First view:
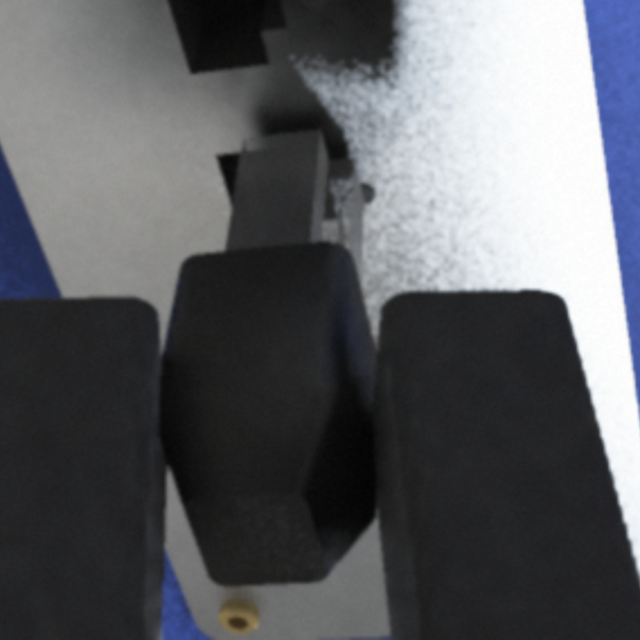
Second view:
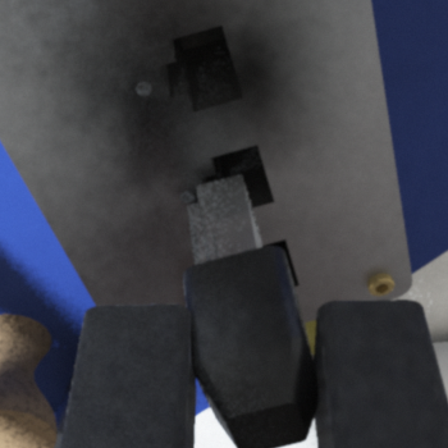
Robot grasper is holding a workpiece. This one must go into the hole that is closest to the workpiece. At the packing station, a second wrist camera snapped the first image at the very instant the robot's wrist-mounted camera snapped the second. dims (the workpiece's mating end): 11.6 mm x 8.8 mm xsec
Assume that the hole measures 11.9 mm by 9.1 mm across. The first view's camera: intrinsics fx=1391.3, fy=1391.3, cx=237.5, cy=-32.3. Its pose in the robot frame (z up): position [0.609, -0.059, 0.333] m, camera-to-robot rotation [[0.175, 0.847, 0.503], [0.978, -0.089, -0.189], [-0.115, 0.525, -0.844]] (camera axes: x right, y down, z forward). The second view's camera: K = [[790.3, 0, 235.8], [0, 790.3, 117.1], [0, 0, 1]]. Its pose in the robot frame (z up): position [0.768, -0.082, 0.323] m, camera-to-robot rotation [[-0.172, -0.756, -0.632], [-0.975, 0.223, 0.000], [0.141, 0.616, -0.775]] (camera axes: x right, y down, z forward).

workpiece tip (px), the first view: [296, 185]
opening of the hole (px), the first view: [269, 202]
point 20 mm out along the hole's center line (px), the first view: [243, 378]
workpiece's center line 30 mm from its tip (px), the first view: [263, 476]
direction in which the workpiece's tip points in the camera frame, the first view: [0.11, -0.52, 0.85]
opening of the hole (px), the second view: [243, 180]
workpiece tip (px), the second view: [228, 206]
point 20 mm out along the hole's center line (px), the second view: [267, 289]
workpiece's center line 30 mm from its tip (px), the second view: [260, 390]
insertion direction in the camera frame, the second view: [-0.14, -0.62, 0.78]
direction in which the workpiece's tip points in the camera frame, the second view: [-0.13, -0.62, 0.77]
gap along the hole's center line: 1.5 mm
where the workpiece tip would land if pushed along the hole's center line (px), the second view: [226, 199]
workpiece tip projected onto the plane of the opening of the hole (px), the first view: [297, 174]
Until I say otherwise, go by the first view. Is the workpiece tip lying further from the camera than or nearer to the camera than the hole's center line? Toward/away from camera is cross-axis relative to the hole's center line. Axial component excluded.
nearer
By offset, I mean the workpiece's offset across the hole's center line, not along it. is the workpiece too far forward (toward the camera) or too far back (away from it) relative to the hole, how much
too far forward, 3.6 mm
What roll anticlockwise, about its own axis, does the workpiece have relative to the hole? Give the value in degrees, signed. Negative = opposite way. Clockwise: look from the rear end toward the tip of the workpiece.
0
